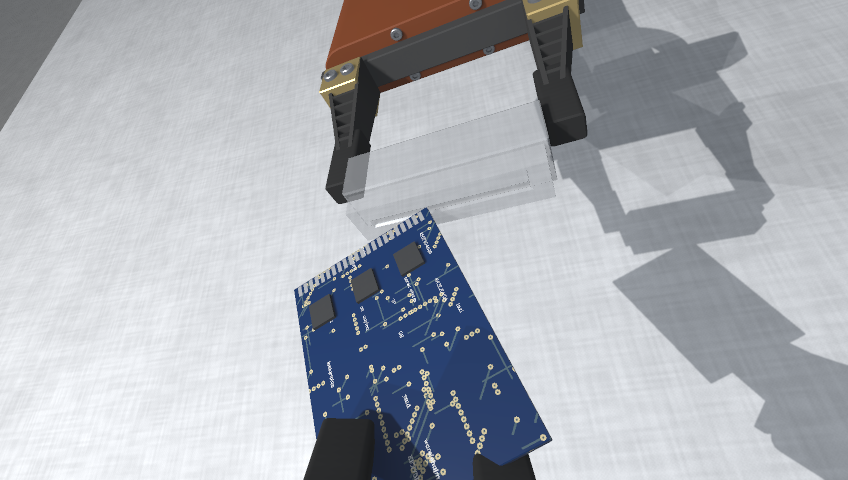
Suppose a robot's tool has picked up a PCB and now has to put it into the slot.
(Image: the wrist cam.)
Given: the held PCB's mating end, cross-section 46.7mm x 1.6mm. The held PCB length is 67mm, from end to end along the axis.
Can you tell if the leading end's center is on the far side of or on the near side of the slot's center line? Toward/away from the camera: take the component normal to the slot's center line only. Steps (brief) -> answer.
Leading end at [360, 250], slot at [447, 206]
Gap along the axis ≈ 9.4 mm
Pushed straight in, it lands at [363, 225]
Its miss has a component of 24.0 px to the far side
Scale that way ≈ 2.14 px/mm
Offset = 24.0 / 2.14 = 11.2 mm
=> far side
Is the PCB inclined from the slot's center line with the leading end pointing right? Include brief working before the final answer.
Leading end at [360, 250]
50 mm back along its center line: [412, 411]
If it were straight, that would be at [335, 435]
The difference has a component of 75.7 px right
At about 4.62 px/mm, that's 75.7 / 4.62 = 16.4 mm
Its rear end leans asin(16.4 / 50) = 19° that way, so its leading end points left
=> no
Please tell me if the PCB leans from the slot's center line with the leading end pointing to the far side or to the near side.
far side
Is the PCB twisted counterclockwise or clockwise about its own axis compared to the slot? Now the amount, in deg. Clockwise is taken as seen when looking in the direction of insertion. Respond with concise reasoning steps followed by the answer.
Across its leading end, its midline runs from [296, 289] to [426, 208]
Matched to the slot, that would run from [293, 287] to [428, 211]
So it's rolled about 3° counterclockwise
=> counterclockwise, 3°
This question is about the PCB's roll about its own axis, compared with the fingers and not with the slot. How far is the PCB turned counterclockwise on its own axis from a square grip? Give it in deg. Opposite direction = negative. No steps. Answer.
27
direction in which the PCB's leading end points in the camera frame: [-0.32, -0.65, 0.69]
